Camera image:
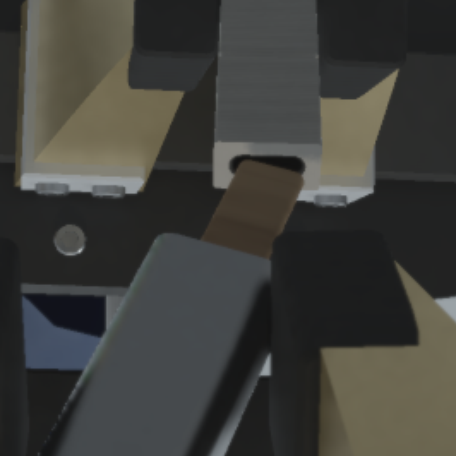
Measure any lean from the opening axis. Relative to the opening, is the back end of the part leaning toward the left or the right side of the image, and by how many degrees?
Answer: Toward the left side, 19 degrees
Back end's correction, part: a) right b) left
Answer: a
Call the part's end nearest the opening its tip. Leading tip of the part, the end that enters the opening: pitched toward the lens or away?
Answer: Toward the lens
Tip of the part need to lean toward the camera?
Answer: No
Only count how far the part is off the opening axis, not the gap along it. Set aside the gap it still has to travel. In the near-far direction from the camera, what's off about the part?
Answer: It's too near the camera.
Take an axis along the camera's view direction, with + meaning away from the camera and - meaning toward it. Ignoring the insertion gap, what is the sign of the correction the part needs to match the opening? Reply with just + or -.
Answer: +
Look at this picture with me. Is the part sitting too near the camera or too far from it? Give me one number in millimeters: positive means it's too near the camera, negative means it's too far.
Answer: +2.0 mm
